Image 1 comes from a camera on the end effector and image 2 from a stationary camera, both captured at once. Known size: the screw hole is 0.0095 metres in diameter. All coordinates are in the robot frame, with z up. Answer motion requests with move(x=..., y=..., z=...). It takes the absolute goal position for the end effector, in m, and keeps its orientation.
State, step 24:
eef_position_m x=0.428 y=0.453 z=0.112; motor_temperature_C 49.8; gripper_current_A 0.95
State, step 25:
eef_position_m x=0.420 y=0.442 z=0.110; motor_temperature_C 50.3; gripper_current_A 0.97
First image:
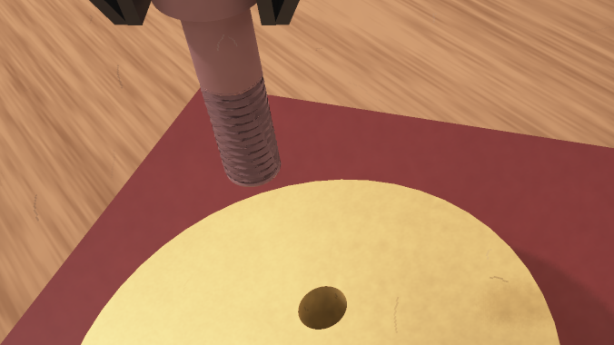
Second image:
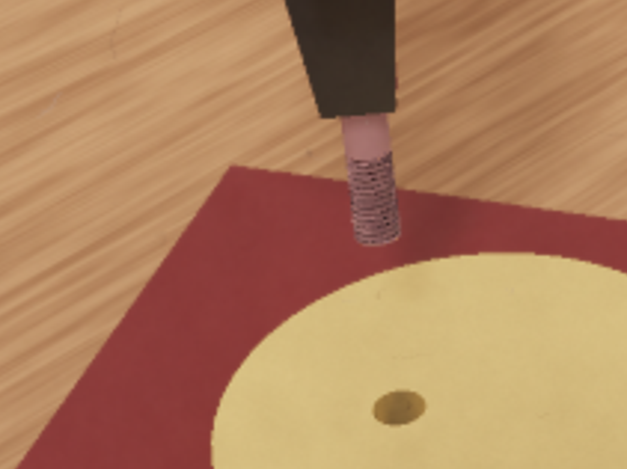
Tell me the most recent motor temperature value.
50.3 C
